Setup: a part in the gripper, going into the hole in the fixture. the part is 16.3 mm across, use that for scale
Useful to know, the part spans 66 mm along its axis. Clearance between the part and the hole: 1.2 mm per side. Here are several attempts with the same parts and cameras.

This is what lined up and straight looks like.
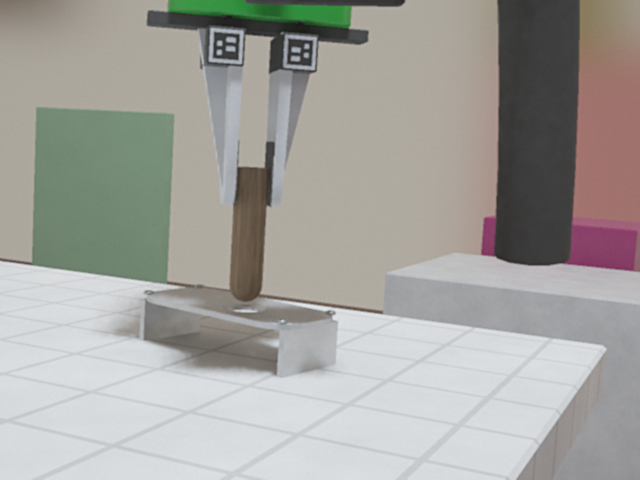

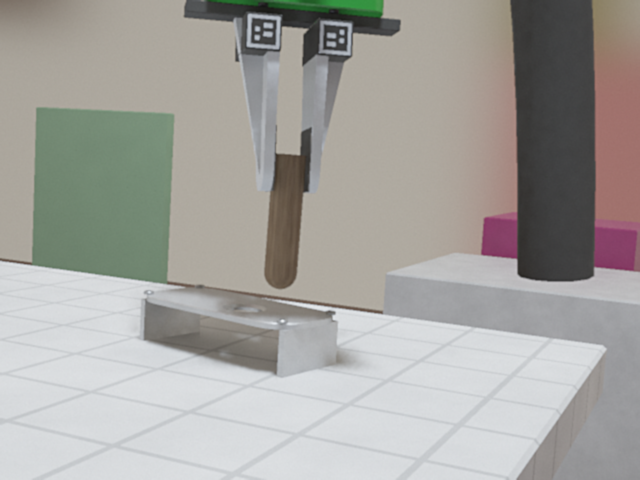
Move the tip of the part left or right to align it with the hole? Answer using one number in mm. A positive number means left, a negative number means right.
+16.4

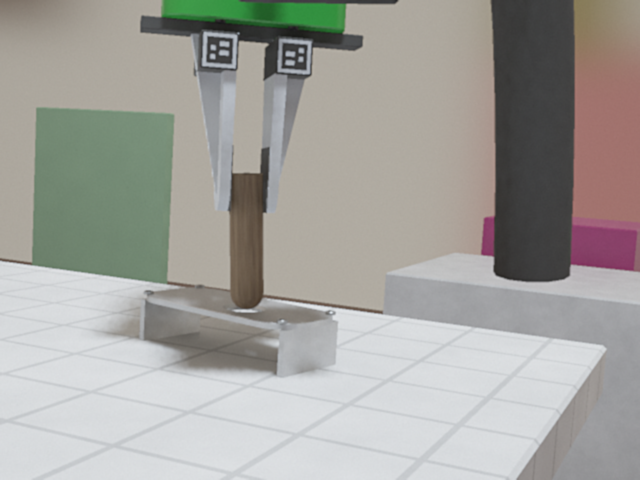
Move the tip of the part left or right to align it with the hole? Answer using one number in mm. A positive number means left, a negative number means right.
+1.2
